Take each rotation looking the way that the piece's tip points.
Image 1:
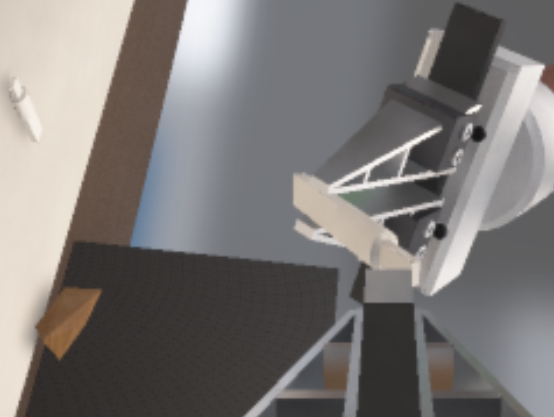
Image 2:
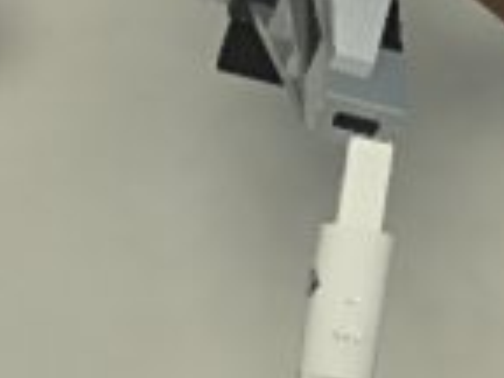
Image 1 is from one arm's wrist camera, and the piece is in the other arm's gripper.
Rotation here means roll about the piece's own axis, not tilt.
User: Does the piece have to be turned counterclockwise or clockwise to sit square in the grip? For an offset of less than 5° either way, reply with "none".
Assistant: counterclockwise

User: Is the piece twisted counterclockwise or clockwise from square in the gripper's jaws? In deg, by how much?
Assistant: clockwise, 11°
